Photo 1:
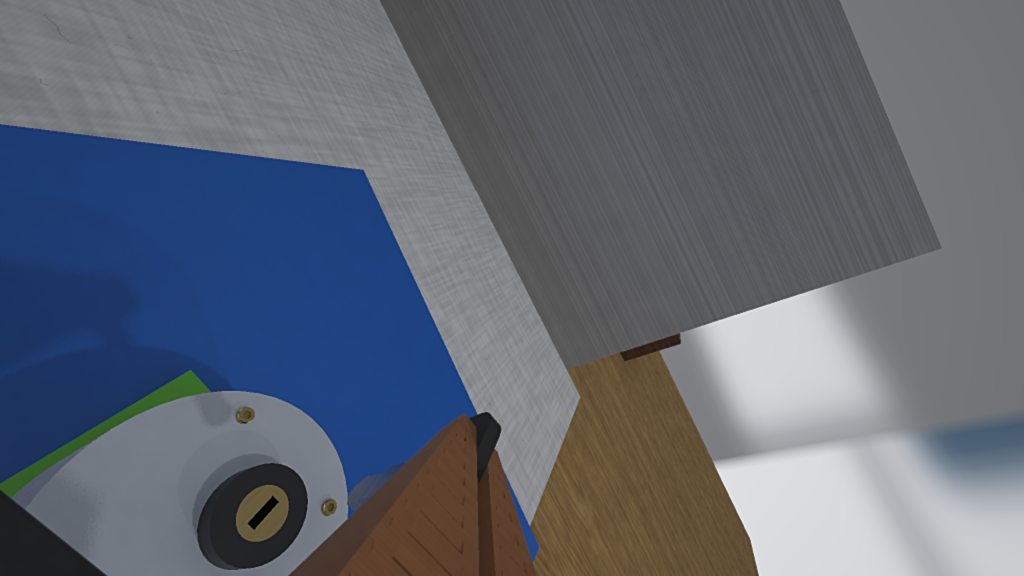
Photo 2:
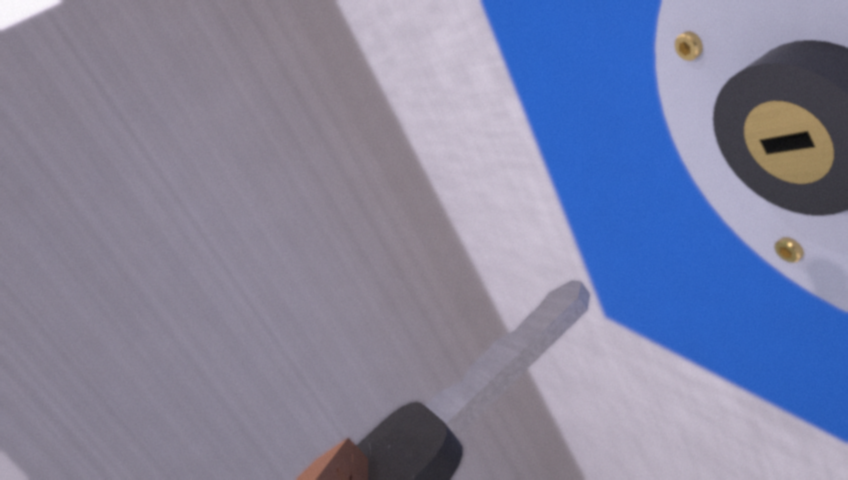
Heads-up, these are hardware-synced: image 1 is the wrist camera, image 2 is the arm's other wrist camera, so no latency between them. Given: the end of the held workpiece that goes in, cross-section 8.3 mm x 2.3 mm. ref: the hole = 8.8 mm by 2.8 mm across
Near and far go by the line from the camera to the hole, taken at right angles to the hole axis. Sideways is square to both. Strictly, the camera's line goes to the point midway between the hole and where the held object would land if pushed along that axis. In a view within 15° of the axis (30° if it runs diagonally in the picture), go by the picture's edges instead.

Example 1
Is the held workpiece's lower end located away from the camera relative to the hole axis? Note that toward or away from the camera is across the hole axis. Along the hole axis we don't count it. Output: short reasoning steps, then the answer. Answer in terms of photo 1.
Photo 1: tip at (354, 493), hole at (263, 512)
Photo 2: tip at (581, 286), hole at (786, 143)
Let g be the gap along the axis, d the offset away from photo 1's camera, and s the offset downward in photo 1
s ≈ 0.4 mm
In photo 1 it looks 18.7 mm out along the axis: 0.44 g + 0.9 d = 18.7
In photo 2 it looks 29.9 mm out along the axis: 0.73 g + 0.3 d - 0.62 s = 29.9
Solving: g = 41.0 mm, d = 0.7 mm
Final answer: Yes

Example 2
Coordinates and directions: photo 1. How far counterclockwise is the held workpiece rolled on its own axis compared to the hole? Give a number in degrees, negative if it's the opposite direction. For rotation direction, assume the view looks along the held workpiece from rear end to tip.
0

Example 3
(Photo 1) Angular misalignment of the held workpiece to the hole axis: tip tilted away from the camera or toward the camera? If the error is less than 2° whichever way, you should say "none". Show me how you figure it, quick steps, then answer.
If it were straight, the held workpiece would be seen about 36° from end-on
It's seen about 30° from end-on
Its rear end leans 36 - 30 = 6° toward the camera, so its tip points away from the camera
Final answer: Away

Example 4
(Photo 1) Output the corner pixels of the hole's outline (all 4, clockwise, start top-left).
(272, 495), (279, 501), (253, 530), (247, 523)

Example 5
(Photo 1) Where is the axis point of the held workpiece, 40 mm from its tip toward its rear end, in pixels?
(466, 455)

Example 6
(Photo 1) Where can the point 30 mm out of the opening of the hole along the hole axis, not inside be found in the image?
(325, 498)

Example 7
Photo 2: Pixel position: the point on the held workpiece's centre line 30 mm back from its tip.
(419, 440)

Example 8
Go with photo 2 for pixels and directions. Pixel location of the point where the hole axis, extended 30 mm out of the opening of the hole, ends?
(643, 248)

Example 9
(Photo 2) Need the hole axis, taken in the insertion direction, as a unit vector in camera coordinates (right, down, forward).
[0.81, -0.53, 0.22]

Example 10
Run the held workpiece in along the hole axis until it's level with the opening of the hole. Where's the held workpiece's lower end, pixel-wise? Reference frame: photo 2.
(783, 138)

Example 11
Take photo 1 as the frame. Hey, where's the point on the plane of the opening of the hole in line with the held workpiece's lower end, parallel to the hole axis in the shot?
(266, 513)
